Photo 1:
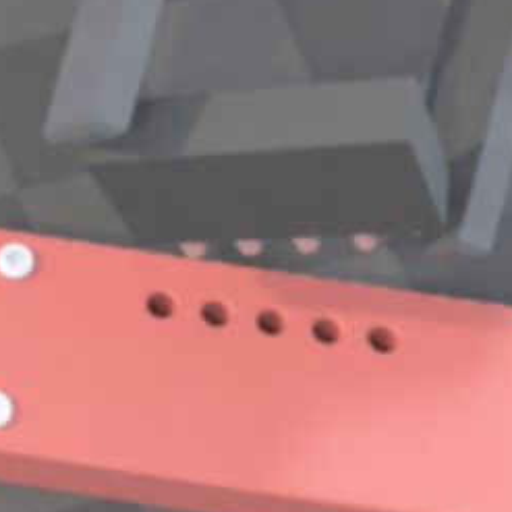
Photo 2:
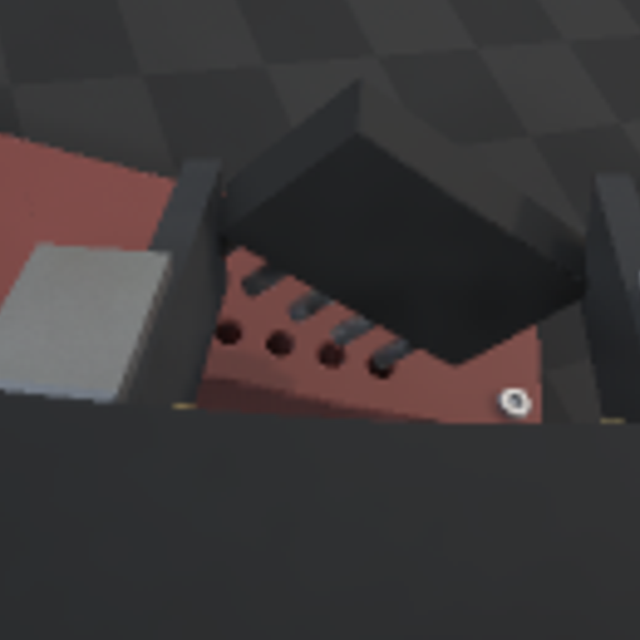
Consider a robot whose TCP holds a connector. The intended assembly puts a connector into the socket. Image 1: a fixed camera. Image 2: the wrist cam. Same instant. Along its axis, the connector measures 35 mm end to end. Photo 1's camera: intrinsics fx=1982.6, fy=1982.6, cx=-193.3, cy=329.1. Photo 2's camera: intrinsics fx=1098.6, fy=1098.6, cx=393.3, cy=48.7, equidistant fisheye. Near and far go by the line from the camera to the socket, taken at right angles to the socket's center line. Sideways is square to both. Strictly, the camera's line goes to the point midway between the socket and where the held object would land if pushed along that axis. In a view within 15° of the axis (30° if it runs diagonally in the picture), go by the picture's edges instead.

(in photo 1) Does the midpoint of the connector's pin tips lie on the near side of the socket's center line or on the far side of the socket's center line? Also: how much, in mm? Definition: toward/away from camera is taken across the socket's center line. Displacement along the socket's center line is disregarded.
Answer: Far side, 5 mm
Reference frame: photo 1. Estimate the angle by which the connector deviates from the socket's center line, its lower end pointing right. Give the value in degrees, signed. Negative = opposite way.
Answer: 22.9
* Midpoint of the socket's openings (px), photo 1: (271, 320)
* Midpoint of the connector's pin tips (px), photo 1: (308, 242)
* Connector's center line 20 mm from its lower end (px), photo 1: (272, 175)
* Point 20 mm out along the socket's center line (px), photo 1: (301, 259)
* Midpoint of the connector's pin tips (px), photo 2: (295, 312)
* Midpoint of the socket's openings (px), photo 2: (279, 343)
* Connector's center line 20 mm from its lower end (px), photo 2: (397, 247)
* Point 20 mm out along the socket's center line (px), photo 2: (316, 271)
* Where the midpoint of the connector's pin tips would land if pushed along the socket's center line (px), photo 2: (267, 368)
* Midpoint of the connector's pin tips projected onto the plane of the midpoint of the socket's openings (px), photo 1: (284, 292)
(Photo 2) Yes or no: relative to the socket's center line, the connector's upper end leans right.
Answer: Yes
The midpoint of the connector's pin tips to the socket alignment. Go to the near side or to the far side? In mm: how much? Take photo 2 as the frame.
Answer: Far side, 5 mm
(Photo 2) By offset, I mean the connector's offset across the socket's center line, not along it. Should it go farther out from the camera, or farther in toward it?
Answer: Farther out from the camera, 5 mm.
